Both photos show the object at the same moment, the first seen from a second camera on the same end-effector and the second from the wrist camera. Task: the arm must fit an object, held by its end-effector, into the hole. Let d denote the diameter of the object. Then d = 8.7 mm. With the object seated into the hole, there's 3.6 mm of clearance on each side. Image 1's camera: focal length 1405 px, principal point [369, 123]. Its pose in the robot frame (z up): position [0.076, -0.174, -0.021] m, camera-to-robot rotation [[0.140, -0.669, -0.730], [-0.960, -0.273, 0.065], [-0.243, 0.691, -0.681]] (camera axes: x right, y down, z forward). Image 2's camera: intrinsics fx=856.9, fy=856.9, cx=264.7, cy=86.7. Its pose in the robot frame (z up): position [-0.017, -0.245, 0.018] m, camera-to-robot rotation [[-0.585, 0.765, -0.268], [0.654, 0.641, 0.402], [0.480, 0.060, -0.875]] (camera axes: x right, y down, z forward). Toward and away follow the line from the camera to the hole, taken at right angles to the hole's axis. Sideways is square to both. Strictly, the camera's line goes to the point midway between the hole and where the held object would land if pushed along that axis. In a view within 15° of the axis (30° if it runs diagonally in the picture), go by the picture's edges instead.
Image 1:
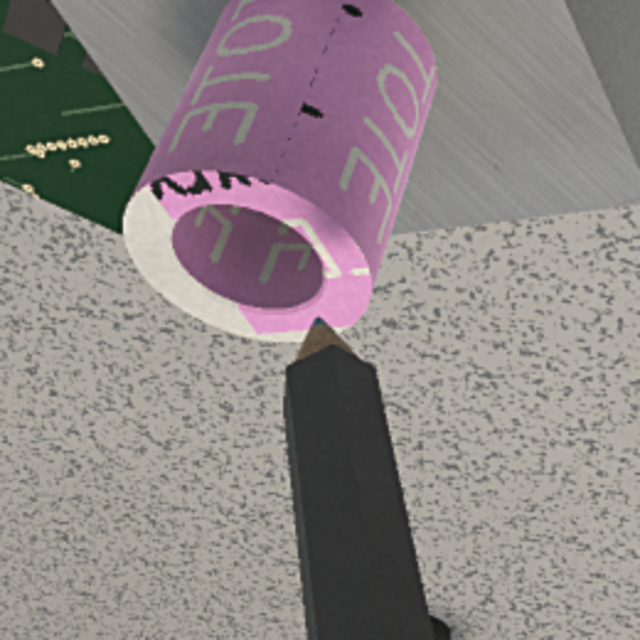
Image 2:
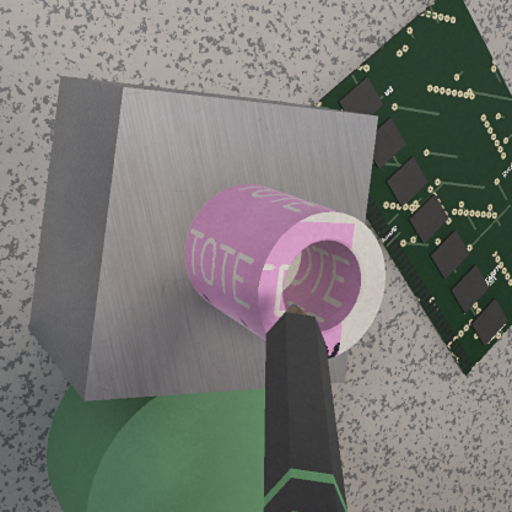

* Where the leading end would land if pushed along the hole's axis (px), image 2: [265, 290]

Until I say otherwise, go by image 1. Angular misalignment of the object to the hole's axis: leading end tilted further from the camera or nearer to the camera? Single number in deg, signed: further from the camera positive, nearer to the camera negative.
+27
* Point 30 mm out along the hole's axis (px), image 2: [440, 343]

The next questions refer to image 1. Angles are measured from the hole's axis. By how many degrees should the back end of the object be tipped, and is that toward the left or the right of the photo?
14°, toward the left.
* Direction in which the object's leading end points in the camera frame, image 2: [0.01, -0.18, 0.98]

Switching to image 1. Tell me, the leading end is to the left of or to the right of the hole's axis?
Right

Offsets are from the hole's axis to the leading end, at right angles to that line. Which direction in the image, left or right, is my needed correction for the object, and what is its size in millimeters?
Left, 8.4 mm
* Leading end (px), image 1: [318, 320]

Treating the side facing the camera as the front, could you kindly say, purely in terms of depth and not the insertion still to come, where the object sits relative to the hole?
In front of it

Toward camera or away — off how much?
7.9 mm toward the camera.
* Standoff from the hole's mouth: 9.1 mm
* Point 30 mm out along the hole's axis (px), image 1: [138, 531]
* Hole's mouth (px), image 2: [324, 286]
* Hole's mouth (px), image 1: [245, 261]
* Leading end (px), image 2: [293, 306]
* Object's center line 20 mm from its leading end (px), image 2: [297, 372]
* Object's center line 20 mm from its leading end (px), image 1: [340, 457]
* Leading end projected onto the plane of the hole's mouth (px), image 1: [343, 245]

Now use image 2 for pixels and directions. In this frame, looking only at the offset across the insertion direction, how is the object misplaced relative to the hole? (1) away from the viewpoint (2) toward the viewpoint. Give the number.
2

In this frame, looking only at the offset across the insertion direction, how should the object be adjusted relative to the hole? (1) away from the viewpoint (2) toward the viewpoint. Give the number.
1
